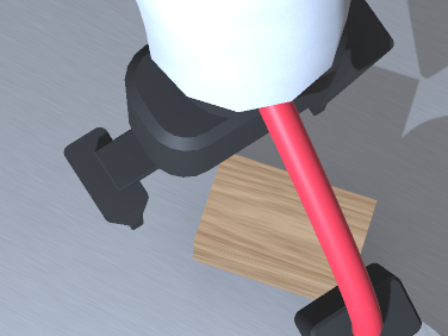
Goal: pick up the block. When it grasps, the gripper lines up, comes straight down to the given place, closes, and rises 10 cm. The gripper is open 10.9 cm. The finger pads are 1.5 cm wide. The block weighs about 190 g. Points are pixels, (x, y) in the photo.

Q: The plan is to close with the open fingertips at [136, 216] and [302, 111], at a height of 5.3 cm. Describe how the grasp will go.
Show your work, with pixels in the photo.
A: Way in: clear.
The fingers overlap it by 1.9 cm from their tips.
They meet a corner or a slope.
That's too steep for friction to hold.
Answer: It slips out as the fingers close.
